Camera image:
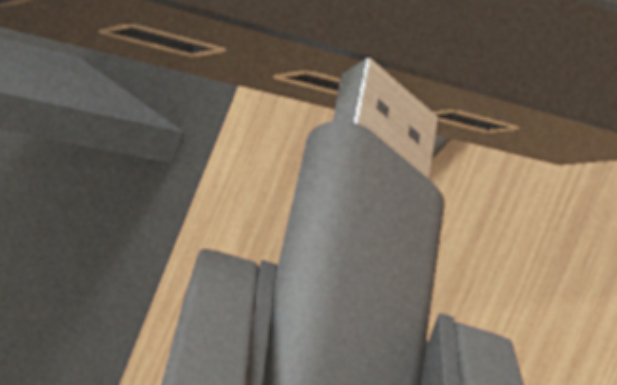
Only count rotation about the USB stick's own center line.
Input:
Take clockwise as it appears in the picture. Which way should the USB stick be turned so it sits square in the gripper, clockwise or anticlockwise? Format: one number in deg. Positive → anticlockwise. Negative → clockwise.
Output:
30
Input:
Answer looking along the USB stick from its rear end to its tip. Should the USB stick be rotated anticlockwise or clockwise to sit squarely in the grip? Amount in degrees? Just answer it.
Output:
Anticlockwise, 30 degrees
